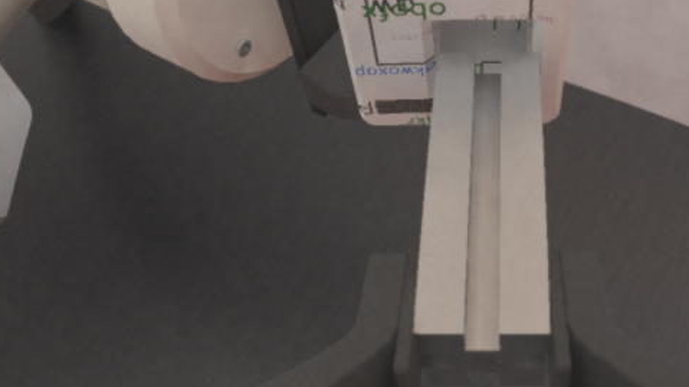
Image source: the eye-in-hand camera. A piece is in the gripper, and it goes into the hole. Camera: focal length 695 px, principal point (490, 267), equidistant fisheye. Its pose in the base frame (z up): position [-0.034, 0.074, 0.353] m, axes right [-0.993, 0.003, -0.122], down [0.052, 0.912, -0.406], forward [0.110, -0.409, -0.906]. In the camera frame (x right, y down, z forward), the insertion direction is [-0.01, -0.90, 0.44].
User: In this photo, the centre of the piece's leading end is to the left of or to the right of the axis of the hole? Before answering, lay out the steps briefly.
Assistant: Tip at (489, 88), hole at (483, 61)
Gap along the axis ≈ 5.0 mm
Pushed straight in, it lands at (488, 71)
Its miss has a component of 5.8 px to the right
Scale that way ≈ 4.73 px/mm
Offset = 5.8 / 4.73 = 1.2 mm
Final answer: Right
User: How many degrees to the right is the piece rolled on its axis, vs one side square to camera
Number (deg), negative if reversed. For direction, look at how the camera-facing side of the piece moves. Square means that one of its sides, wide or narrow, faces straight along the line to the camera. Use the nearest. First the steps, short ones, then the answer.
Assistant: Across its tip, its midline runs from (441, 88) to (537, 88)
Square to the camera, that would run from (441, 87) to (536, 89)
So it's rolled about 2° to the left
Final answer: -2
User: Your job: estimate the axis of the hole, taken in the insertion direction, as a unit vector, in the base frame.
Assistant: [0.01, -1.00, -0.04]
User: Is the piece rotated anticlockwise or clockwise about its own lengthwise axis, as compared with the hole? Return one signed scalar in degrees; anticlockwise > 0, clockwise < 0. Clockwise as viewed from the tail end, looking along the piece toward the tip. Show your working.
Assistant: Across its tip, its midline runs from (441, 88) to (537, 88)
Matched to the hole, that would run from (441, 88) to (537, 89)
So it's rolled about 1° anticlockwise
Final answer: 1
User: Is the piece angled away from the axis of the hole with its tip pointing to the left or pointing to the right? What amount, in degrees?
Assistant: Right, 1°
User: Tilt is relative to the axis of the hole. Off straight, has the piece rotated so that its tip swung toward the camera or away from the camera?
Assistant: Away from the camera
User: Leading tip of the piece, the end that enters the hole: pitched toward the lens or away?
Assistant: Away
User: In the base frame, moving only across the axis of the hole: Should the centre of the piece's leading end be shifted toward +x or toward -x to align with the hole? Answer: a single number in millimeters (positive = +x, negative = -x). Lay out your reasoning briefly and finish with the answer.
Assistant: Move to the right ≈ -1.2 mm, along [-0.99, -0.01, -0.12]
Move further from the camera ≈ -3.1 mm, along [0.12, 0.04, -0.99]
x: -1.2 × -0.99 + -3.1 × 0.12 = 0.8 mm
Final answer: 0.8
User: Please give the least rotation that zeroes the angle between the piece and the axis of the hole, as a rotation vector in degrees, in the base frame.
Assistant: [-6, 0, 1]
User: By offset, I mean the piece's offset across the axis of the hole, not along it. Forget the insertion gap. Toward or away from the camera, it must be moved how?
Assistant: Toward the camera
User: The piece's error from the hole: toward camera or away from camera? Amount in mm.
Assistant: Away from camera, 3.1 mm.
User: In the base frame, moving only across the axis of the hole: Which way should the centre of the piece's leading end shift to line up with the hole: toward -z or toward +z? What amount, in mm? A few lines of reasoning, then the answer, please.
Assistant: Move to the right ≈ -1.2 mm, along [-0.99, -0.01, -0.12]
Move further from the camera ≈ -3.1 mm, along [0.12, 0.04, -0.99]
z: -1.2 × -0.12 + -3.1 × -0.99 = 3.2 mm
Final answer: +z, 3.2 mm
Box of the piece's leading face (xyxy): [437, 52, 538, 121]
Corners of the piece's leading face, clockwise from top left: (437, 53), (538, 52), (535, 121), (444, 121)
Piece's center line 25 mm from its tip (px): (487, 180)
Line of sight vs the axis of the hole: 47°
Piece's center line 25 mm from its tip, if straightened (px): (490, 188)
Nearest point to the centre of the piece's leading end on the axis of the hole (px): (483, 78)
